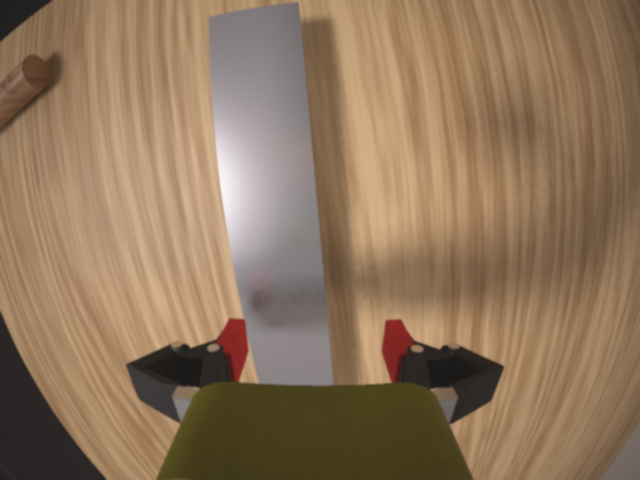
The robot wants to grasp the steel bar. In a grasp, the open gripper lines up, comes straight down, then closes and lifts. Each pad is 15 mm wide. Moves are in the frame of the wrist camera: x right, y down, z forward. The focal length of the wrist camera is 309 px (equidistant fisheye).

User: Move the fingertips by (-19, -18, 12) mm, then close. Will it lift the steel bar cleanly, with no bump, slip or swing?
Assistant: No

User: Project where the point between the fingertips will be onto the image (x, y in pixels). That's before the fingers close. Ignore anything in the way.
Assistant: (274, 292)

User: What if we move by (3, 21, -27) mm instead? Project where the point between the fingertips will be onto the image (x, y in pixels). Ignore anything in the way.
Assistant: (323, 410)

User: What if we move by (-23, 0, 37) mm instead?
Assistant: (274, 316)

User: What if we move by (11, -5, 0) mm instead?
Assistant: (340, 327)

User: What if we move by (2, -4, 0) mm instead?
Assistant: (320, 328)

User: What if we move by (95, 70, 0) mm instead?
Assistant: (484, 439)

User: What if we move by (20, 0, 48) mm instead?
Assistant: (350, 312)

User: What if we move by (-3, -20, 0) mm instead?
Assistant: (307, 294)
